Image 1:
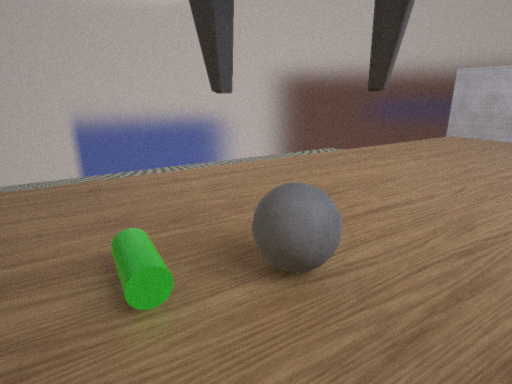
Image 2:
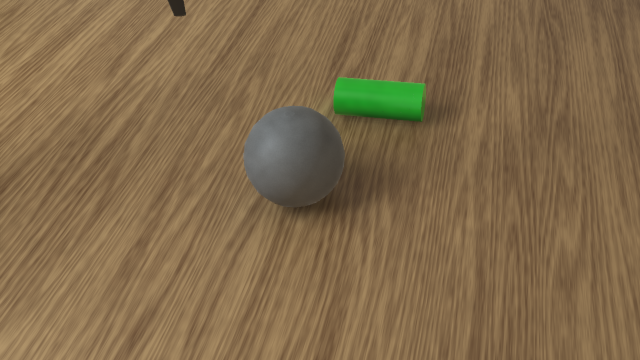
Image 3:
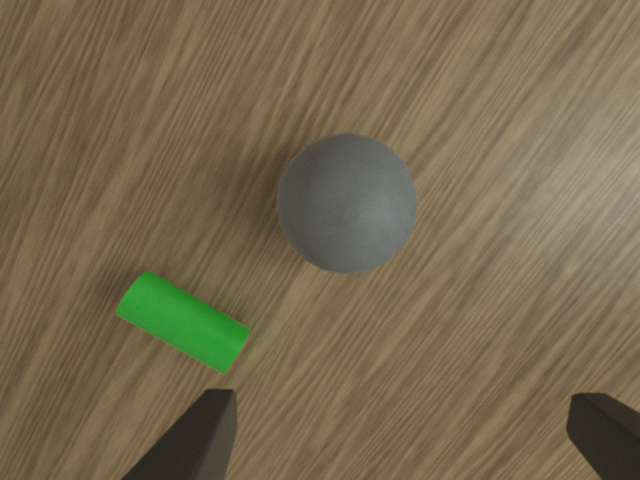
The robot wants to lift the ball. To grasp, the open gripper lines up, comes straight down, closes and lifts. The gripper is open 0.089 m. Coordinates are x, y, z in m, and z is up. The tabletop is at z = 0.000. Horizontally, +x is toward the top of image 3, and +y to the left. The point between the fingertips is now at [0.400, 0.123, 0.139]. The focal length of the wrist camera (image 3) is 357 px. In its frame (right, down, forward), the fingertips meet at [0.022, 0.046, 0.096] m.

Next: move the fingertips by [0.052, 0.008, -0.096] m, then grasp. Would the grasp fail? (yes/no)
no

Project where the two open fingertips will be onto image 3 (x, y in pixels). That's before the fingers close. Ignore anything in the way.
[259, 186] and [437, 188]

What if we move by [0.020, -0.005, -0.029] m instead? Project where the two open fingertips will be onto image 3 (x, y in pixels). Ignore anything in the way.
[267, 297] and [533, 300]

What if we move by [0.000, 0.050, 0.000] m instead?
[50, 408] and [381, 412]

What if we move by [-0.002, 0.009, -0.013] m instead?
[218, 385] and [509, 388]
